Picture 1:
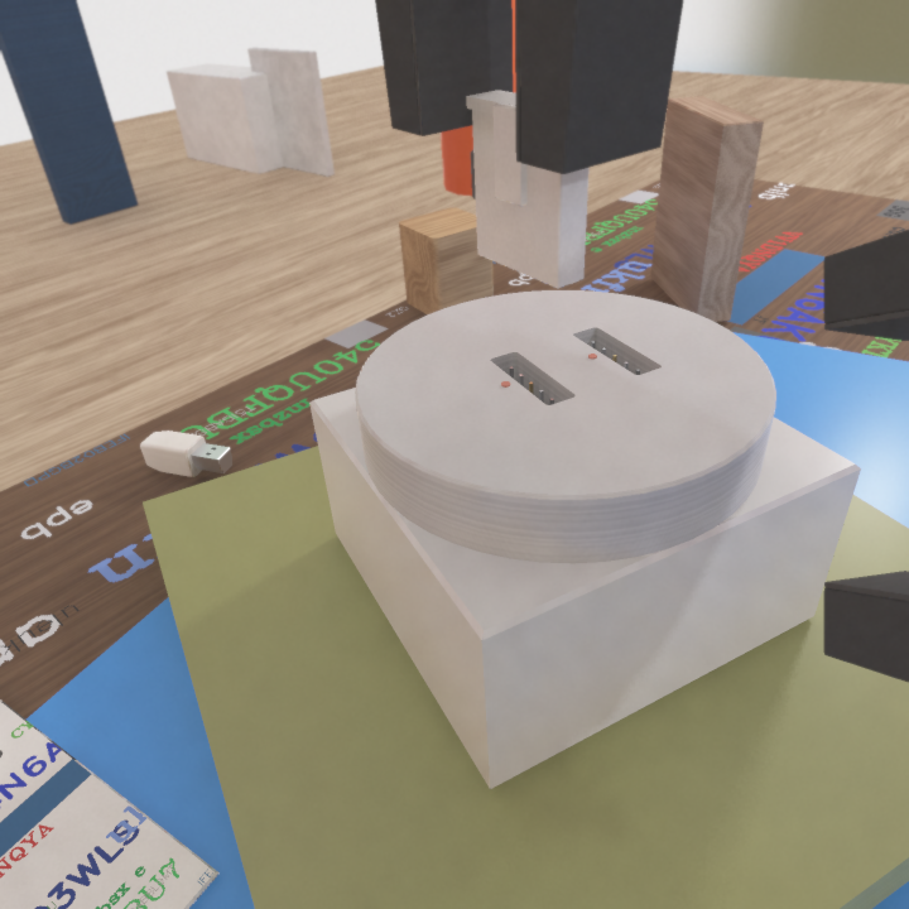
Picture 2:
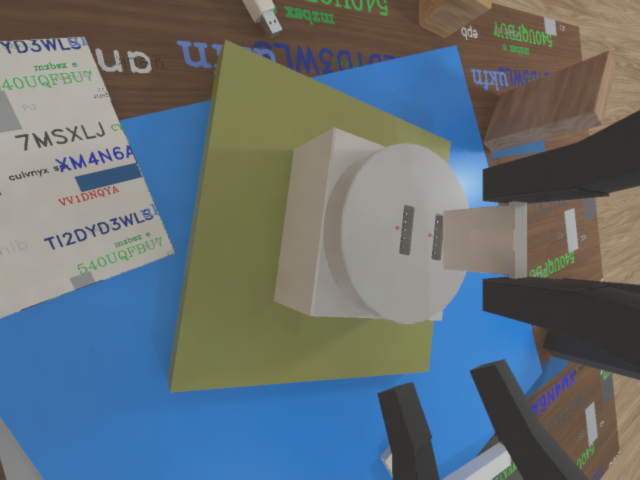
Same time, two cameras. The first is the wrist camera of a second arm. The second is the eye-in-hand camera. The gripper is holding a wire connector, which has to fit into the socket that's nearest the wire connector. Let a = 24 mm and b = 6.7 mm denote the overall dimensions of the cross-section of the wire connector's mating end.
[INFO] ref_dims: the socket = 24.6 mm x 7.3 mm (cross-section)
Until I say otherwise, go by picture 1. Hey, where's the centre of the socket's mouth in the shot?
(530, 376)
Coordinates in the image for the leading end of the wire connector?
(528, 266)
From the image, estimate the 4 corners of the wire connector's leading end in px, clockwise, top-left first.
(476, 254), (502, 246), (585, 279), (557, 289)
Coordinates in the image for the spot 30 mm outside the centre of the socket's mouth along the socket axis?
(531, 244)
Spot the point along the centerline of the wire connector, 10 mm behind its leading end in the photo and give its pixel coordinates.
(528, 214)
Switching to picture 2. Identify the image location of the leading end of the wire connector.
(448, 240)
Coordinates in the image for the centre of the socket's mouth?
(407, 230)
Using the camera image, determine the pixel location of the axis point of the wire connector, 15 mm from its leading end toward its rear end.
(482, 240)
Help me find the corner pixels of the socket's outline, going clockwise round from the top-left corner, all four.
(404, 204), (414, 207), (409, 255), (399, 253)
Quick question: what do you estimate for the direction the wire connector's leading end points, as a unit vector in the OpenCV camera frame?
[-0.50, 0.00, 0.86]
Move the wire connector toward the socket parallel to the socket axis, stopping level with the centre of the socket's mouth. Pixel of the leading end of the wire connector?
(399, 240)
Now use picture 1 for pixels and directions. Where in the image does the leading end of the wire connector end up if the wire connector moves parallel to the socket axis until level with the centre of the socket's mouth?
(528, 393)
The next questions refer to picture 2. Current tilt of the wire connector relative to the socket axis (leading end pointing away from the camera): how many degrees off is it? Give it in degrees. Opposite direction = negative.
0
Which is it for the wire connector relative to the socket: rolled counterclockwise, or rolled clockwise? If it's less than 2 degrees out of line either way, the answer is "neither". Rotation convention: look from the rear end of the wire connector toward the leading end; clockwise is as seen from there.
Counterclockwise
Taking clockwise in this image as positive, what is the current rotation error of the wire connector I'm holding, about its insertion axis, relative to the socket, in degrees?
-8°
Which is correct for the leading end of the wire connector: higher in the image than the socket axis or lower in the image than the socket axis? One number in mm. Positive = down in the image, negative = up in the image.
5.0
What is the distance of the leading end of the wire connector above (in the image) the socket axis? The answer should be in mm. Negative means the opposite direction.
-5.0
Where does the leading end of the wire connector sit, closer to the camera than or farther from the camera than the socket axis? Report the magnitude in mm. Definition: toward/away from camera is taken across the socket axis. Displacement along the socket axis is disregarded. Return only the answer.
5.2 mm closer
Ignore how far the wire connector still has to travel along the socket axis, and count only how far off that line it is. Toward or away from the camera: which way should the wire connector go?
Away from the camera
